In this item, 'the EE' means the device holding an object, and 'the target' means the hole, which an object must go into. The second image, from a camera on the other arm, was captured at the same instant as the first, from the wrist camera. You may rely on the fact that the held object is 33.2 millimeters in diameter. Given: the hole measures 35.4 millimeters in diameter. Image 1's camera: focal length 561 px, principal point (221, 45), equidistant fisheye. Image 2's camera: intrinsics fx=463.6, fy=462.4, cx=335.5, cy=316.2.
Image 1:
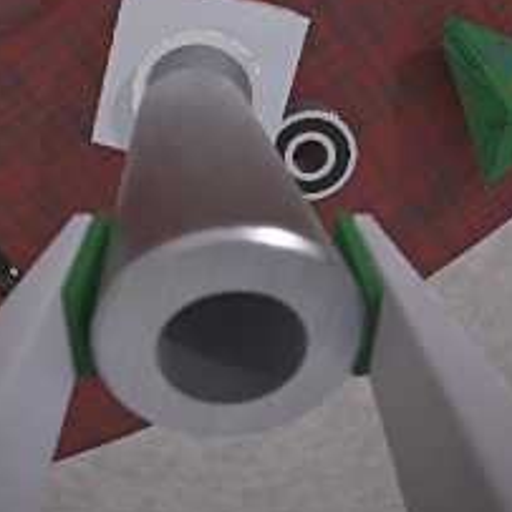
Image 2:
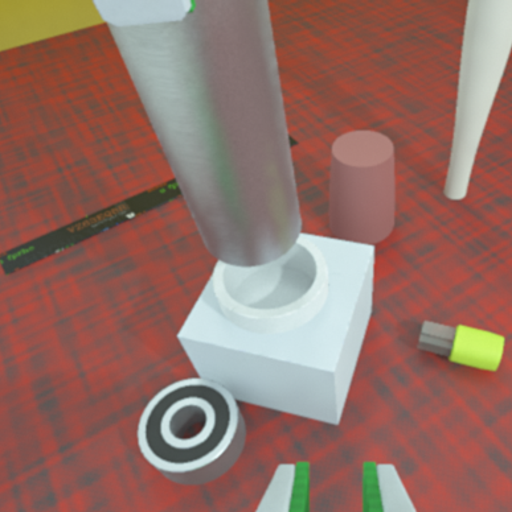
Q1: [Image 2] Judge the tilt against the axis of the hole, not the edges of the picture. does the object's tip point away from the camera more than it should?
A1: yes

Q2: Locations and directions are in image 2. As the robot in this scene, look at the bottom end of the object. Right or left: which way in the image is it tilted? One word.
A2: right

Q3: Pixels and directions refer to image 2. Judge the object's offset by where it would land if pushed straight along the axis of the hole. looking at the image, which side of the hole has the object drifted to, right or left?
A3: left
